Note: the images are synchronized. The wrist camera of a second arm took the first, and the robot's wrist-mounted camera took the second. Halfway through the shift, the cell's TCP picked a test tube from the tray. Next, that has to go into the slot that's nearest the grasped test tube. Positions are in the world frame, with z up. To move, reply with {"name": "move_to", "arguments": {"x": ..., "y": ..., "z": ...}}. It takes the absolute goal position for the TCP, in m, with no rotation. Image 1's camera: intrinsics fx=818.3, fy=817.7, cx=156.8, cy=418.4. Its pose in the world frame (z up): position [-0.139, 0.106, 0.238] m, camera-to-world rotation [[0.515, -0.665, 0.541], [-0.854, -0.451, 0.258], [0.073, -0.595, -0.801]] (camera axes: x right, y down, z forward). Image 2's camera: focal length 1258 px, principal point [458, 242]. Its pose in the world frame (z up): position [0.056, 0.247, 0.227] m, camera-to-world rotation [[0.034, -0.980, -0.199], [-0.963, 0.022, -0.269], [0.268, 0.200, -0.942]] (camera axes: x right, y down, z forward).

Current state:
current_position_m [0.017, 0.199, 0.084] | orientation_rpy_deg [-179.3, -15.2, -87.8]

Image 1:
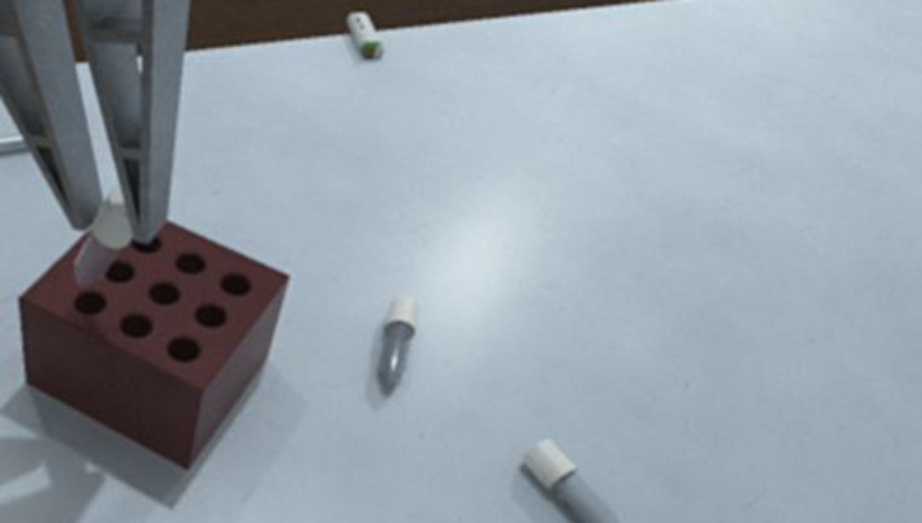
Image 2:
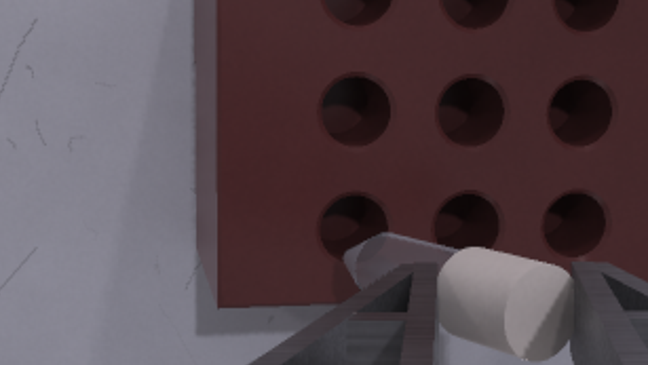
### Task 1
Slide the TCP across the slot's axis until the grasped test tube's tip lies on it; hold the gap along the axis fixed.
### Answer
{"name": "move_to", "arguments": {"x": 0.019, "y": 0.197, "z": 0.084}}
